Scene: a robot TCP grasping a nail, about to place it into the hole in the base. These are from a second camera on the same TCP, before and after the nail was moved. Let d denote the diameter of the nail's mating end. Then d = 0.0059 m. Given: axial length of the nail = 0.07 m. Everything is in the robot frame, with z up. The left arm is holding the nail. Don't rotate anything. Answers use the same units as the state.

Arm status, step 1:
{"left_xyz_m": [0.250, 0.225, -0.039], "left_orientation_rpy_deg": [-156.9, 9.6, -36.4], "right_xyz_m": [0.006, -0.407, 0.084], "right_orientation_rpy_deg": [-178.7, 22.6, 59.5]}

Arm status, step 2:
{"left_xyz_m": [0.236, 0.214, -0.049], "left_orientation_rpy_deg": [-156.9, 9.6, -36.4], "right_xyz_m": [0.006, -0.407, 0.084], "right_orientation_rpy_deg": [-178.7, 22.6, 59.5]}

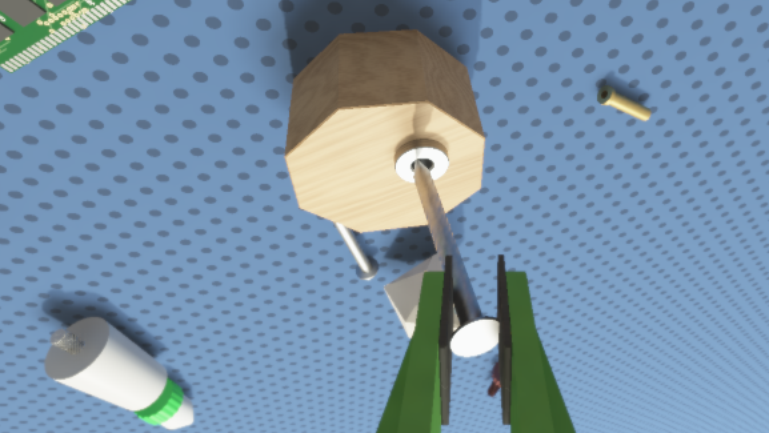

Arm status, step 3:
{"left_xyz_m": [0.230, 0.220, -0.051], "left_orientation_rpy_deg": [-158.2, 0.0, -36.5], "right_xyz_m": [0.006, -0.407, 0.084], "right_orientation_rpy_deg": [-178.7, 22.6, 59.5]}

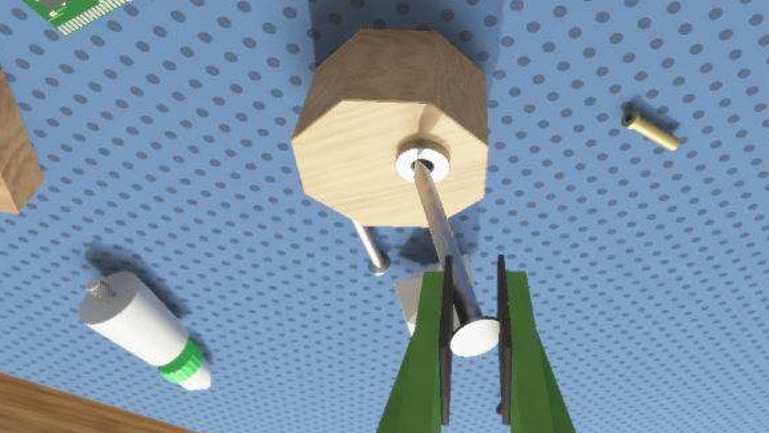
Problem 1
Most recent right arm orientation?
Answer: [-178.7, 22.6, 59.5]
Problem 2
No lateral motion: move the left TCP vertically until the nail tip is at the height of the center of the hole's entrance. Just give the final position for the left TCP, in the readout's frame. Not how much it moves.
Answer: [0.230, 0.220, -0.051]
